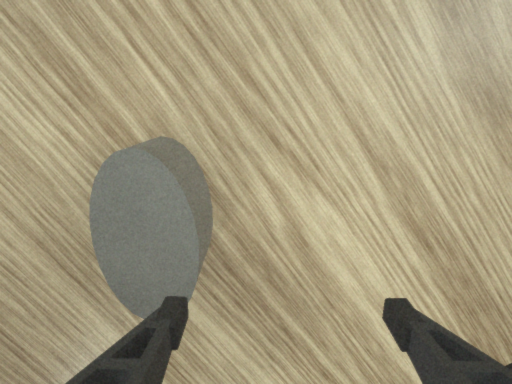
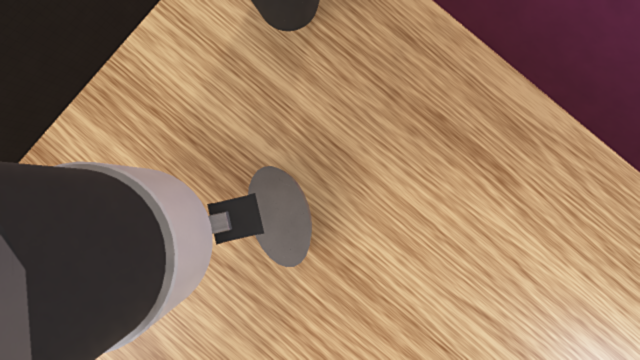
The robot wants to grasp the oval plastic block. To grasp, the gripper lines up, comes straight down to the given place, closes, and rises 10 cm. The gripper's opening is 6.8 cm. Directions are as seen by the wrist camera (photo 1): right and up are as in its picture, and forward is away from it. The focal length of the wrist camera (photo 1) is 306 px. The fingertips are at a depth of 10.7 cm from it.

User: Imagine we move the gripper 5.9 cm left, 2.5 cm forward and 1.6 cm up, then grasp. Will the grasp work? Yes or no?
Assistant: No

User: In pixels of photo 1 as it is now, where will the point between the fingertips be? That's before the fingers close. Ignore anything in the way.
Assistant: (142, 248)

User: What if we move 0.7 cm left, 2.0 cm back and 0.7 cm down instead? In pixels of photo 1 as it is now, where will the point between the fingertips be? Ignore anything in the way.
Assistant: (267, 357)

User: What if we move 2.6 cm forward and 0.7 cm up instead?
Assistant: (279, 269)

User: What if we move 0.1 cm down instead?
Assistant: (285, 309)
